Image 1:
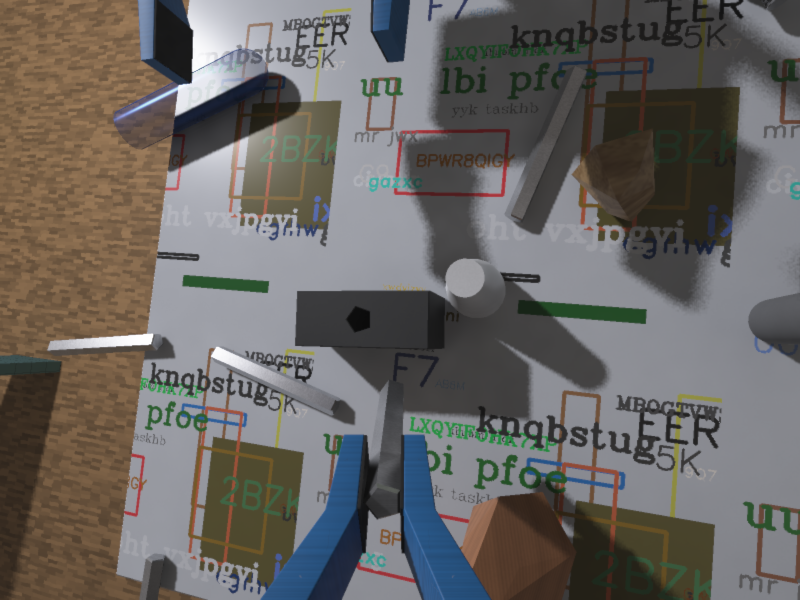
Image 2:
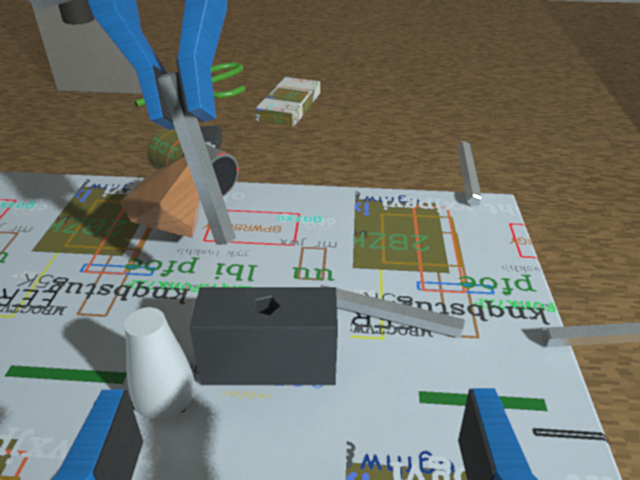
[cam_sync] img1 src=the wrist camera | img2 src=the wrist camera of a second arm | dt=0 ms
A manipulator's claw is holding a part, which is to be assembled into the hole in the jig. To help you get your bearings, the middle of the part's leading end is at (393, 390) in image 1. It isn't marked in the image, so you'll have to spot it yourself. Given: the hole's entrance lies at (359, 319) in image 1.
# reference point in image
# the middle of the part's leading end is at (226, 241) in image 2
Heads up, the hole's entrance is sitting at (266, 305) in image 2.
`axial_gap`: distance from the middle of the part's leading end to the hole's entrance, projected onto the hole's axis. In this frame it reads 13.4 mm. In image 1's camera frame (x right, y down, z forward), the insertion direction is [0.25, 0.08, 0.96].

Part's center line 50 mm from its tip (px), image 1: (388, 447)
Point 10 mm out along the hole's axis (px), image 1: (351, 318)
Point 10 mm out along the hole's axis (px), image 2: (265, 289)
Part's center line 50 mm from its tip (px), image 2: (191, 140)
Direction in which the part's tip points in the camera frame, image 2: [0.23, 0.89, 0.39]
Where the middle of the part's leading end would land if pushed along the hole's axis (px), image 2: (228, 262)
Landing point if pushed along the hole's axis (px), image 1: (401, 387)

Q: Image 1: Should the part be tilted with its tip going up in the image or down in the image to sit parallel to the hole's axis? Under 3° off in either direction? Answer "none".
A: Down

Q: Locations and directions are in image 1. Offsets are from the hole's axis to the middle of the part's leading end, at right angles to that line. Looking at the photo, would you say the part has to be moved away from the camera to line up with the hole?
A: Yes

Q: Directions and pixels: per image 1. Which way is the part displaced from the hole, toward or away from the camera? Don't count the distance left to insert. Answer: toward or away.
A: toward

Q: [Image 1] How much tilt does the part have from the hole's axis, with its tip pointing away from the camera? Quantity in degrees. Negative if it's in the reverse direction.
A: 13

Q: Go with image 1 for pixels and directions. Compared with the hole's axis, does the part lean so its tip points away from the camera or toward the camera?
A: Away

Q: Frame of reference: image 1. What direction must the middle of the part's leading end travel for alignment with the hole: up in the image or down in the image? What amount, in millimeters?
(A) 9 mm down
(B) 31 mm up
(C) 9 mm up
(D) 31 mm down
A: B

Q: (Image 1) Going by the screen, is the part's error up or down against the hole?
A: The error is down on the screen.

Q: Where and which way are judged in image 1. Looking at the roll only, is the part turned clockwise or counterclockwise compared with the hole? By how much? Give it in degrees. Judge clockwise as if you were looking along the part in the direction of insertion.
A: 0°

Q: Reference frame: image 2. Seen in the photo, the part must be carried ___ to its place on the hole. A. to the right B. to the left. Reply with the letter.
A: A
